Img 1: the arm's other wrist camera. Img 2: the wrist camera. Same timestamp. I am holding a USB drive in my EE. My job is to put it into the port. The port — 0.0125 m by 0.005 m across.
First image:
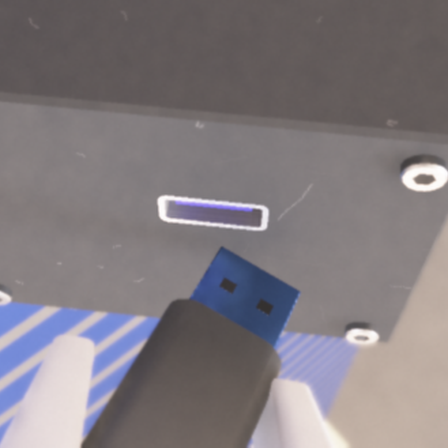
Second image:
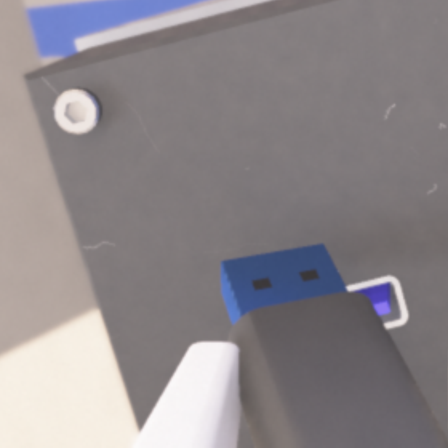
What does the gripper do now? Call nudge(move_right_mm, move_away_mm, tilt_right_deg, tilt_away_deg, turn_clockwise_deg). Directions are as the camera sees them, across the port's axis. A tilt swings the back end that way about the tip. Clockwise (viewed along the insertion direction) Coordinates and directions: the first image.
nudge(-6.4, -8.8, 17, 20, -15)

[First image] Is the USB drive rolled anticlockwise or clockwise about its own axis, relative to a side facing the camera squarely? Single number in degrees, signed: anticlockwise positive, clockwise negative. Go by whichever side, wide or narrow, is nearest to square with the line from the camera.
-2
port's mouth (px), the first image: (213, 213)
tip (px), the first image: (255, 277)
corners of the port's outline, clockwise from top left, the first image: (163, 198), (263, 208), (261, 227), (165, 218)
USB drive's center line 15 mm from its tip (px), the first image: (212, 359)
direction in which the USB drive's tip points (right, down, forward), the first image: [0.37, -0.50, 0.79]
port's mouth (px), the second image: (347, 312)
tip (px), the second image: (273, 267)
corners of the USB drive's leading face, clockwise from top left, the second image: (220, 259), (323, 241), (323, 274), (221, 292)
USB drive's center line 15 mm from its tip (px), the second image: (309, 351)
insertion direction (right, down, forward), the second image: [0.00, -0.15, 0.99]
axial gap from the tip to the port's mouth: 0.0040 m
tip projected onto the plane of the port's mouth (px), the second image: (277, 255)
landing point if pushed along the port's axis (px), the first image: (258, 250)
